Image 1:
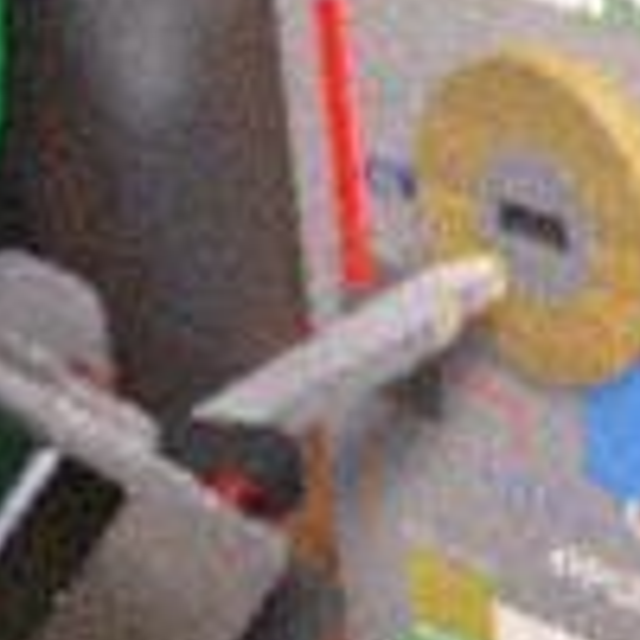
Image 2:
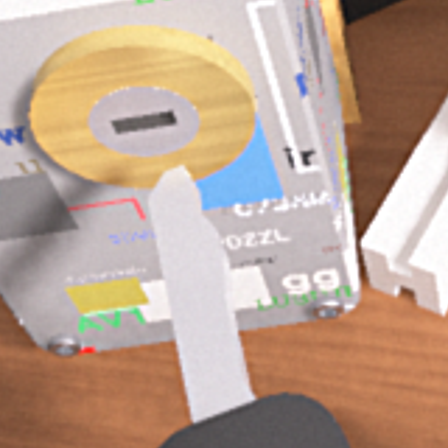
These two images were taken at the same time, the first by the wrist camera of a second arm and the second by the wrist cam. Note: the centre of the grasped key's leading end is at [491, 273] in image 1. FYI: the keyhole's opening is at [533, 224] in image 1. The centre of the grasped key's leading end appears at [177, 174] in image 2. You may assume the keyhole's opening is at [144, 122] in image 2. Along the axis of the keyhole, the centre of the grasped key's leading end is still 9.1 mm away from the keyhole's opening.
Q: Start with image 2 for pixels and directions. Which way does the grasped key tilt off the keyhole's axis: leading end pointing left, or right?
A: left
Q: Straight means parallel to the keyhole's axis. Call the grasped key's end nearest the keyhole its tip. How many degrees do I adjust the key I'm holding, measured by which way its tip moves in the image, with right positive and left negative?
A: 9°
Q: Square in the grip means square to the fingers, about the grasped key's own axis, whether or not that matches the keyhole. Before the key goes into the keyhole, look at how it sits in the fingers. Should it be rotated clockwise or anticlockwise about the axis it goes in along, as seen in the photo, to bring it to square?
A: It should be rotated clockwise.
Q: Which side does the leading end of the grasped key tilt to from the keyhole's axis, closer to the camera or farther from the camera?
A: farther
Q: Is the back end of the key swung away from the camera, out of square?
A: No
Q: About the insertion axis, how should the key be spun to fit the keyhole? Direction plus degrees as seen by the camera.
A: CW 7°
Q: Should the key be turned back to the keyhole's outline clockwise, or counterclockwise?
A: clockwise
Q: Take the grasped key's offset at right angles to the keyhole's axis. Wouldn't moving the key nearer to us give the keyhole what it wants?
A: No
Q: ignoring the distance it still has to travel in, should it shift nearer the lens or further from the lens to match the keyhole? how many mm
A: further from the lens, 1.3 mm
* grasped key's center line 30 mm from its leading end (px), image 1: [256, 421]
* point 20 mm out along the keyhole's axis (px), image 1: [354, 308]
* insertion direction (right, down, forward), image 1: [0.67, -0.43, 0.60]
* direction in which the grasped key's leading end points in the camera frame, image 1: [0.53, -0.47, 0.70]
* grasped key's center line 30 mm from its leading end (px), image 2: [225, 387]
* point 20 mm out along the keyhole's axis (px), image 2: [142, 256]
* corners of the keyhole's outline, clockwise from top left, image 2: [109, 120], [172, 110], [178, 124], [116, 134]
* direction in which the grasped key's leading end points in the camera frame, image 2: [-0.24, -0.76, 0.60]
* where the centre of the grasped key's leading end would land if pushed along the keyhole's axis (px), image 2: [177, 116]
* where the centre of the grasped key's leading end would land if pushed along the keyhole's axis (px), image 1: [570, 236]
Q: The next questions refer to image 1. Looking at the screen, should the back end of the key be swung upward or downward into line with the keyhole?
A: upward
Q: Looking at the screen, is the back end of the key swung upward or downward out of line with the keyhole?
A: downward
